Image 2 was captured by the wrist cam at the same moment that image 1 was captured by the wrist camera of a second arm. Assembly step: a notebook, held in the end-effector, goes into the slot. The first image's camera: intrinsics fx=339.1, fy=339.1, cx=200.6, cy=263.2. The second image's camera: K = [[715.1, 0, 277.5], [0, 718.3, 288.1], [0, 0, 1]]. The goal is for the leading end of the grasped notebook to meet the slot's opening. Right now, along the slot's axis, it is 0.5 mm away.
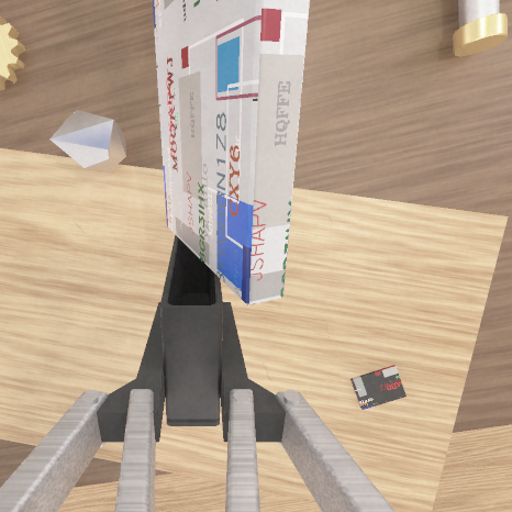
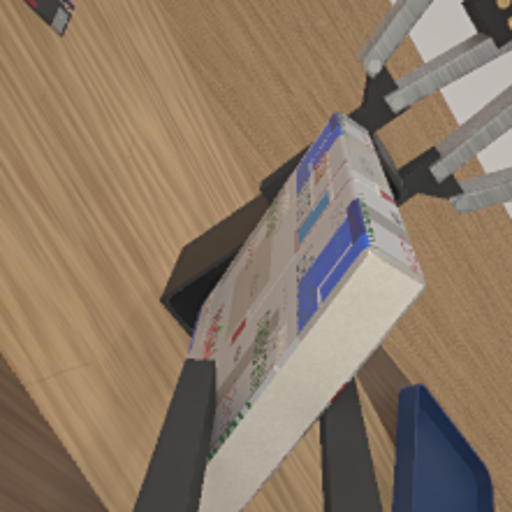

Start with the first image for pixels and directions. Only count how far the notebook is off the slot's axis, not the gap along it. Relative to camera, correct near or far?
Far
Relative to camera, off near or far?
Near
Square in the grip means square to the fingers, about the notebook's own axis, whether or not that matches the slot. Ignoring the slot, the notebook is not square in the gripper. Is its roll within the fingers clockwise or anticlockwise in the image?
Clockwise
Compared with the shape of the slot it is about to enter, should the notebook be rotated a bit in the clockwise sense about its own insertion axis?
Yes
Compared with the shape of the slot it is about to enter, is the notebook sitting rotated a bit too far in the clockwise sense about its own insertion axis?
No
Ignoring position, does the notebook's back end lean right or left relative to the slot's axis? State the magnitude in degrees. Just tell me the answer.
Left, 1 deg
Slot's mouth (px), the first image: [194, 251]
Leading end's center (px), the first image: [211, 254]
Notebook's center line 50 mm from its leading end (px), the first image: [209, 125]
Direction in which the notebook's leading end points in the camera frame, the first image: [0.02, 0.91, 0.41]
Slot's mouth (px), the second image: [279, 251]
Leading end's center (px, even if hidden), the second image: [278, 229]
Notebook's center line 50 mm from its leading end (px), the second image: [274, 292]
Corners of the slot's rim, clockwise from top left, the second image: [165, 300], [377, 160], [402, 197], [192, 332]
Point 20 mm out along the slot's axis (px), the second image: [277, 274]
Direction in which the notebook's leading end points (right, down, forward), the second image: [0.02, -0.43, 0.90]
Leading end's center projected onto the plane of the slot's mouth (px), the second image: [278, 228]
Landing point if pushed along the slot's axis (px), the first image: [211, 255]
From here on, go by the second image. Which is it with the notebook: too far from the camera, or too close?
Too close to the camera, 8 mm.
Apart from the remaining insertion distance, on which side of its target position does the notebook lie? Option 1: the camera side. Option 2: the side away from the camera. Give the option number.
1
